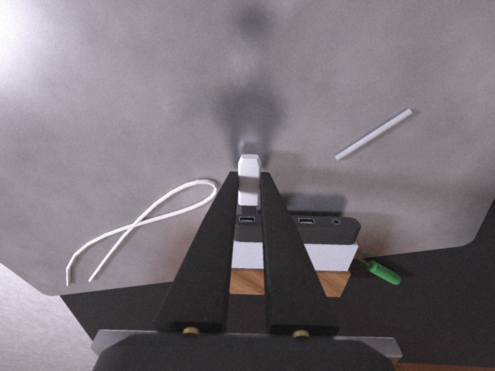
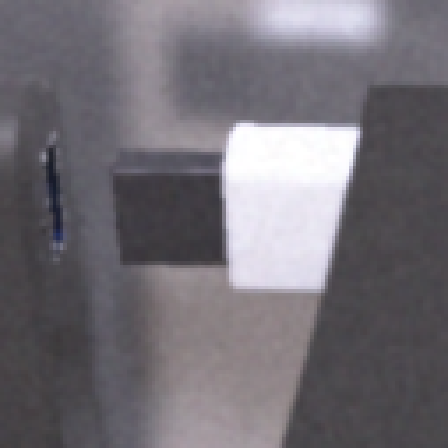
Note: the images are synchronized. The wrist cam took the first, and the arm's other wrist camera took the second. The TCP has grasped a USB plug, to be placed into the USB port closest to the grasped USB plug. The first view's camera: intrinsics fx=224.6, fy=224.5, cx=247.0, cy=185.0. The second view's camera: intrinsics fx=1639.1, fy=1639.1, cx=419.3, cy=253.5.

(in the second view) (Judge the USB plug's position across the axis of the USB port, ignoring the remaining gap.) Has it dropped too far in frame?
Yes
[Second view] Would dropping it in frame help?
No
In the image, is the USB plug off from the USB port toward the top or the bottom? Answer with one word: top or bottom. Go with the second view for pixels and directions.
bottom
